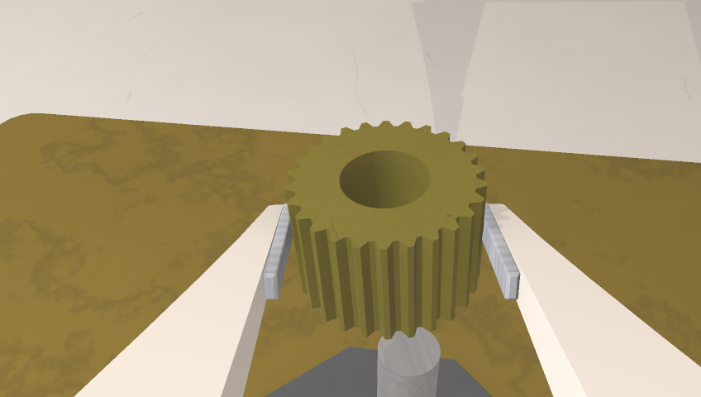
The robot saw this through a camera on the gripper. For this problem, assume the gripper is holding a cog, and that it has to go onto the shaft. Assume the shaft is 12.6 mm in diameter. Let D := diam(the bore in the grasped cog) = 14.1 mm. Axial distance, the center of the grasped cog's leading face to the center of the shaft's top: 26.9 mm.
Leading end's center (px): (388, 267)
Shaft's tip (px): (408, 349)
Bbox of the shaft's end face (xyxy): [377, 324, 440, 376]
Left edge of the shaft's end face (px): (377, 347)
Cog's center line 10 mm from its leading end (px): (386, 224)
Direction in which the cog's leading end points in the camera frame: [0.06, 0.76, 0.65]
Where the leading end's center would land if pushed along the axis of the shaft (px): (386, 361)
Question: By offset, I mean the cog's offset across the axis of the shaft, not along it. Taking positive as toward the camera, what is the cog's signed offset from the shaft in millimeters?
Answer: +3.1 mm
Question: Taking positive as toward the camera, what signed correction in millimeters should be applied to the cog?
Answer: -3.1 mm
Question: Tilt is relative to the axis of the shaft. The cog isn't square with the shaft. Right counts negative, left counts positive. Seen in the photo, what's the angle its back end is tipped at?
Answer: 2.7°
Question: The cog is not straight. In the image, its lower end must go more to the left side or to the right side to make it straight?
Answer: left
